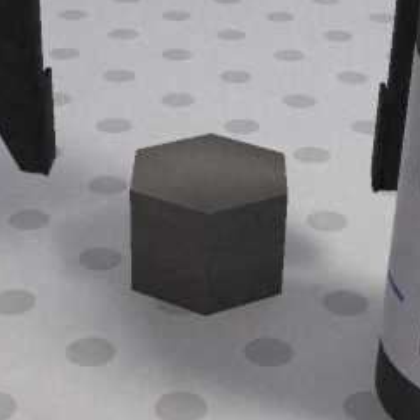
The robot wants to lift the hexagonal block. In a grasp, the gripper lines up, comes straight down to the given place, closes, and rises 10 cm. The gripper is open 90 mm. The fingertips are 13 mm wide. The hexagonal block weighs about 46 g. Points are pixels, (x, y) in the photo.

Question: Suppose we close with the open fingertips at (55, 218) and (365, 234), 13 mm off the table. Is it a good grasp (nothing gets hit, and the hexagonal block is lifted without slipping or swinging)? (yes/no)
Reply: yes
